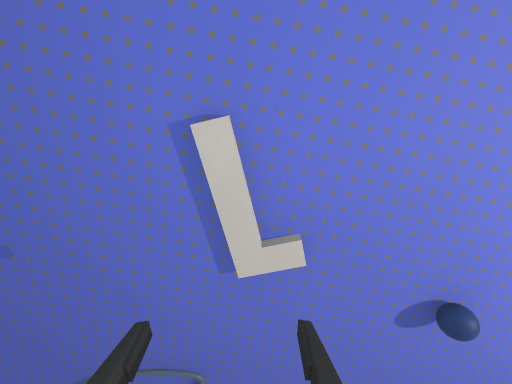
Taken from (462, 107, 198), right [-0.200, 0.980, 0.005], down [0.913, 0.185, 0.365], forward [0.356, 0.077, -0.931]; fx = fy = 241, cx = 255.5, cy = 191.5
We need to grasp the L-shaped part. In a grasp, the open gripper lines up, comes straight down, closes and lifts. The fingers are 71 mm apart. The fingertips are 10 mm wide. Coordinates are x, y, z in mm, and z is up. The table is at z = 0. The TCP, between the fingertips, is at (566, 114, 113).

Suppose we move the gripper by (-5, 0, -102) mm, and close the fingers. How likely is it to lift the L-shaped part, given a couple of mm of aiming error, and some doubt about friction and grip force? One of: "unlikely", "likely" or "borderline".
borderline
